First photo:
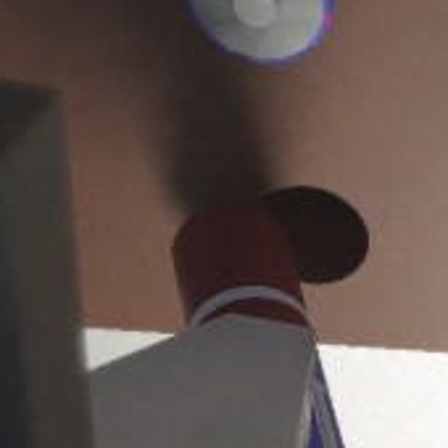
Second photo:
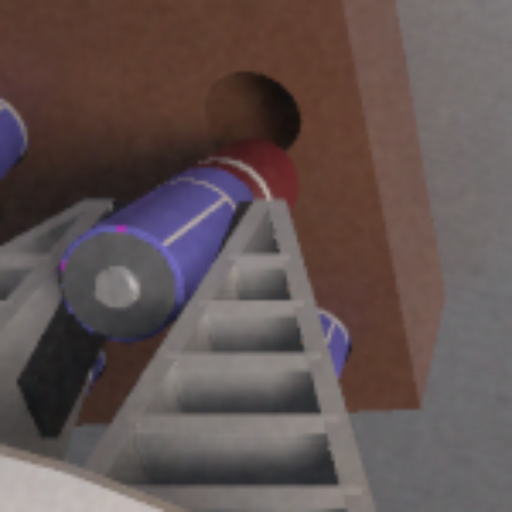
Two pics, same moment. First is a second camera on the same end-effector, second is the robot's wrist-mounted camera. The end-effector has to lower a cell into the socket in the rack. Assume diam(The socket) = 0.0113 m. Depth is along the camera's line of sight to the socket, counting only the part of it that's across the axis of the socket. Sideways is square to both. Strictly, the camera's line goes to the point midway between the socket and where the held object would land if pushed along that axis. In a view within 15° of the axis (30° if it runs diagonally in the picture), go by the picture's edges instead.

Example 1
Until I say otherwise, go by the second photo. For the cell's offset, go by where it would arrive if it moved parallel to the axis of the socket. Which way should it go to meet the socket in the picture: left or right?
Left

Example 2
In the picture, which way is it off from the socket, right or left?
right

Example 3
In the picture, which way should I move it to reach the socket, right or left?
left

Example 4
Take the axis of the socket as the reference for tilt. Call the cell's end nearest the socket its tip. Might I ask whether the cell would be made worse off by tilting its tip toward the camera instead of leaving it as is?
No

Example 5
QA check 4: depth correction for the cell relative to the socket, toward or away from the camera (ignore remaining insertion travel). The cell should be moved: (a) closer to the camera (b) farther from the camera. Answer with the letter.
a

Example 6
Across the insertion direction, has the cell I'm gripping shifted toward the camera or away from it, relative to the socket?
It has shifted away from the camera.

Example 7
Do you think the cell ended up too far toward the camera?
No

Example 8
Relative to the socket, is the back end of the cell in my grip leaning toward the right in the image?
No
